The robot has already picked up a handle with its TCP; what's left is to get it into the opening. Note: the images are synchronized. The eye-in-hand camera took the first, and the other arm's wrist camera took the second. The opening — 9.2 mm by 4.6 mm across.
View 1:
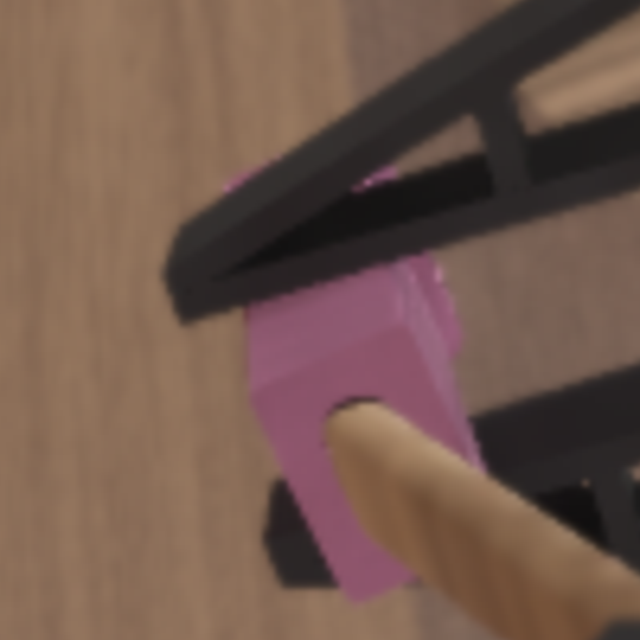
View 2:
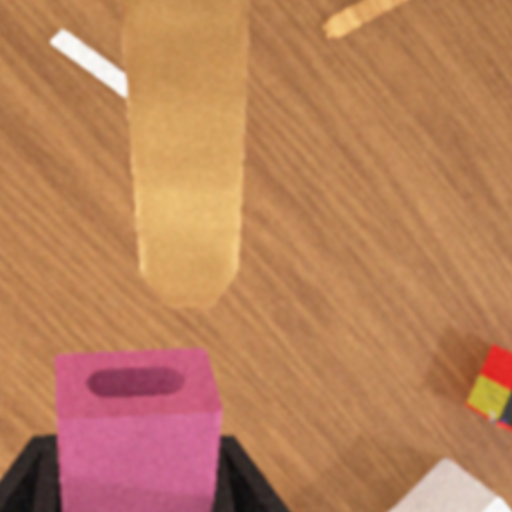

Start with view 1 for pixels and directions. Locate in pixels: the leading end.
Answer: (348, 452)
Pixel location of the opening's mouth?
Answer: (377, 467)
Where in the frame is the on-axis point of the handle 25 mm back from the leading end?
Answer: (561, 607)
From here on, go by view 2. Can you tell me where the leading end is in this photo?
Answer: (189, 298)
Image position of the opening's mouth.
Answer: (135, 381)
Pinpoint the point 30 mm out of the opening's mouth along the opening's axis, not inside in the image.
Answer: (139, 62)
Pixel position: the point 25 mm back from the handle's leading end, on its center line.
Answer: (185, 58)
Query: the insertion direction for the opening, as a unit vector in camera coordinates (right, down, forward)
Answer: [-0.01, 0.81, 0.59]
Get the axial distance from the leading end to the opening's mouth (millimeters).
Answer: 9 mm
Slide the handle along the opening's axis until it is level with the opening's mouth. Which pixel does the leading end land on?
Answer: (185, 377)
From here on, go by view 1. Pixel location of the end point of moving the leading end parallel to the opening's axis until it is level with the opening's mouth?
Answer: (339, 400)
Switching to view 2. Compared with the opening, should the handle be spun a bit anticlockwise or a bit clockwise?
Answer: anticlockwise
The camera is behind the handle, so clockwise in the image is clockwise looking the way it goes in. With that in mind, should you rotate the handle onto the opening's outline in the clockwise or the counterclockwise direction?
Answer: Rotate it in the counterclockwise direction.
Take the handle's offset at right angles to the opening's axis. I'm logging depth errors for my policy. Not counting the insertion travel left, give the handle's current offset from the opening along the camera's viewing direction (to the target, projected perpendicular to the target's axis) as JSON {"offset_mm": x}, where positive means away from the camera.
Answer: {"offset_mm": 1}
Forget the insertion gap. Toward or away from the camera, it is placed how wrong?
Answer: Too far away from the camera
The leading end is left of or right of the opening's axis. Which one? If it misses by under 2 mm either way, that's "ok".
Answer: Right
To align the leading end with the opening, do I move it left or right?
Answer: Left
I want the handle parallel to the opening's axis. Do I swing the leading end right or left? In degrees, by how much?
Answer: Left, 3°
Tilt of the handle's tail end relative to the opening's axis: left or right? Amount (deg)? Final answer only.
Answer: Left, 3°
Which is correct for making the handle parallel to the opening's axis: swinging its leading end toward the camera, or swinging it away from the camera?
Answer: Toward
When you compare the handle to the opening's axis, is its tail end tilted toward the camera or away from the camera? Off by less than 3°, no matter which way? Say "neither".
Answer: Toward
